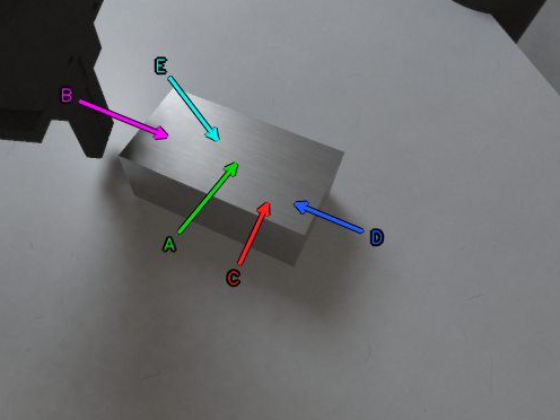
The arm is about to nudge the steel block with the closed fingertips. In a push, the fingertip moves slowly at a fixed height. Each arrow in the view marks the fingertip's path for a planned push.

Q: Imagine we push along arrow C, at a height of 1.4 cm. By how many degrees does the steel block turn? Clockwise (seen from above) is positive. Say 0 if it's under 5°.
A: -29

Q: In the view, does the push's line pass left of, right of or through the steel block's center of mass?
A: Right of it

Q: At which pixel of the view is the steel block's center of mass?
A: (232, 175)

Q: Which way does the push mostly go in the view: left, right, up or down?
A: up

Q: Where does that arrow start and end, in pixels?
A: From (239, 263) to (267, 204)
